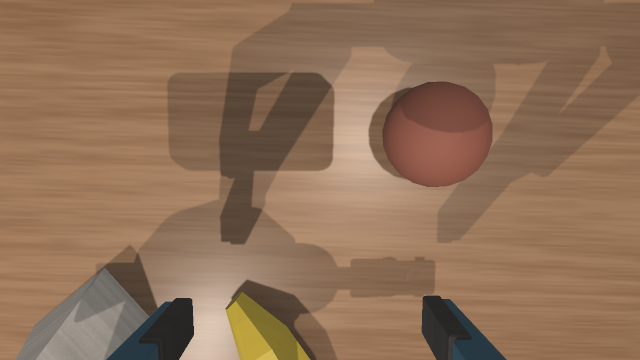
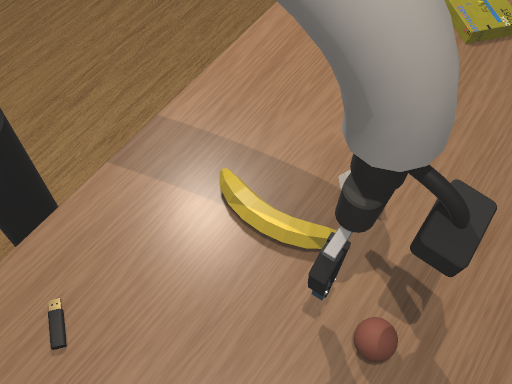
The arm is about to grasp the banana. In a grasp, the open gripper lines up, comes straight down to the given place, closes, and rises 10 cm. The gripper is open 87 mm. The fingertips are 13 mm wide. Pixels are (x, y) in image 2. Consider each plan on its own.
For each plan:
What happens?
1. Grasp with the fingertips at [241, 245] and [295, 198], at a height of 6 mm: It's held firmly, and lifts cleanly.
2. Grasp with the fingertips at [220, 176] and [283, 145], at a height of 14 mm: A finger hits the banana on the way in.
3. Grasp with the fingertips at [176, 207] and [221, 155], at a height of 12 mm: The fingers miss it, and close on air.
